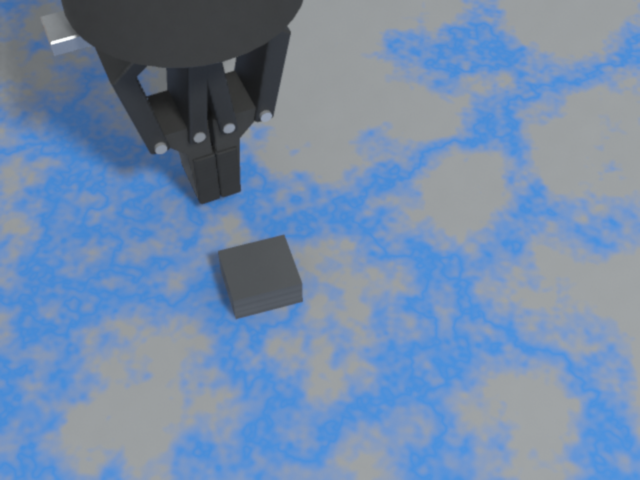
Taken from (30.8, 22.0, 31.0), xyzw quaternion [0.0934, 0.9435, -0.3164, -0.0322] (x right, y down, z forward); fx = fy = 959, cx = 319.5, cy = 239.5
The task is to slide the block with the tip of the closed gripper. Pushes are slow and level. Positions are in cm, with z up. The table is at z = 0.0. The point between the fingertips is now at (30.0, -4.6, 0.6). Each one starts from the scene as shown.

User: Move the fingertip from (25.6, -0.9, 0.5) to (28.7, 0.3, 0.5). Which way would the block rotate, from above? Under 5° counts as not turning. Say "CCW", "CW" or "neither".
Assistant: CCW

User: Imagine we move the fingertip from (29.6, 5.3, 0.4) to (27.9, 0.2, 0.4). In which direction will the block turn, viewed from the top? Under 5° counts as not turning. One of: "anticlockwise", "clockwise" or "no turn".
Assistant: anticlockwise

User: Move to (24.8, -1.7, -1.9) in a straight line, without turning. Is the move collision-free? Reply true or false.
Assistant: false
